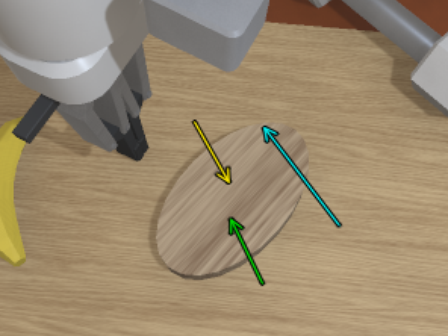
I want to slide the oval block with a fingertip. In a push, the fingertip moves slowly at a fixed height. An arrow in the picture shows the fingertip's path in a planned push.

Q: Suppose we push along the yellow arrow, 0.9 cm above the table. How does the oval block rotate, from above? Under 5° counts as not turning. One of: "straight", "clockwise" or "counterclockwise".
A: straight

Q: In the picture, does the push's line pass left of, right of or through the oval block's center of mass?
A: Through it

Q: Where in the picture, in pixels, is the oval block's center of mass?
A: [235, 198]

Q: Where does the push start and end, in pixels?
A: From [194, 121] to [228, 181]
